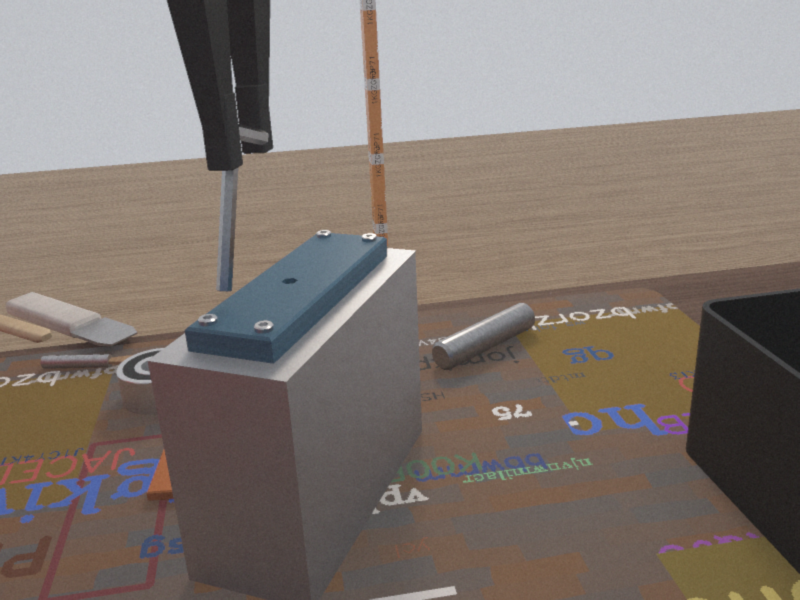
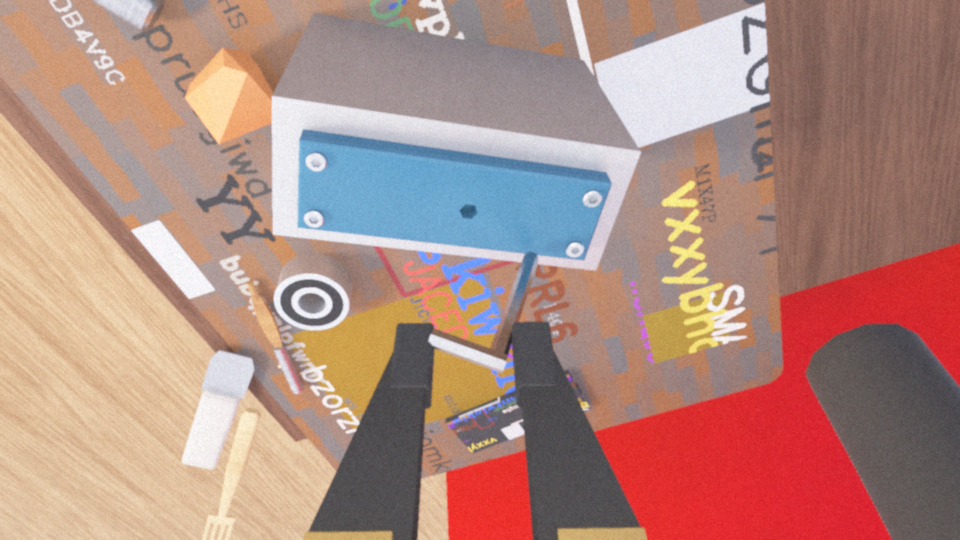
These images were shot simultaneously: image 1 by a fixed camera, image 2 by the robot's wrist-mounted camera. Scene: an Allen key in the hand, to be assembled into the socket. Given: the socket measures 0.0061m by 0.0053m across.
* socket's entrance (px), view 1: (289, 281)
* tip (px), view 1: (224, 291)
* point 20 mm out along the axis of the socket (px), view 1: (283, 228)
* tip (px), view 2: (531, 257)
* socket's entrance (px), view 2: (468, 211)
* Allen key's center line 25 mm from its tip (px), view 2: (516, 299)
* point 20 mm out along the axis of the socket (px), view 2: (472, 246)
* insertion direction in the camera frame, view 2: [-0.08, -0.60, 0.79]
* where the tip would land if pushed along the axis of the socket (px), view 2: (529, 249)
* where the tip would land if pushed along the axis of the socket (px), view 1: (225, 303)

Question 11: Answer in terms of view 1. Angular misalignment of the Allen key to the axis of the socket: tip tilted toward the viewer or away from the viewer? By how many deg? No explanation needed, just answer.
16° toward

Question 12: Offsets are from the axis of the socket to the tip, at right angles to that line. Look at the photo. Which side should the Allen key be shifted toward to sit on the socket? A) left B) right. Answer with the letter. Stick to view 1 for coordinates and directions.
B

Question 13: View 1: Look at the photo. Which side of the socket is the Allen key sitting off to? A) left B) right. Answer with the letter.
A

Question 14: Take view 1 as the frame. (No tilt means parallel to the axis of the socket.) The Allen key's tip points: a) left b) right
a

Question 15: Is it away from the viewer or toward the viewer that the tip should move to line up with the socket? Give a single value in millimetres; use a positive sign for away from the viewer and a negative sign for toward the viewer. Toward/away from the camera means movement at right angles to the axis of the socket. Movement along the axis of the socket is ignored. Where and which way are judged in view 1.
14

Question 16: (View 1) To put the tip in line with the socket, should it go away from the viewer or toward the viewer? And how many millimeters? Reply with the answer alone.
14 mm away
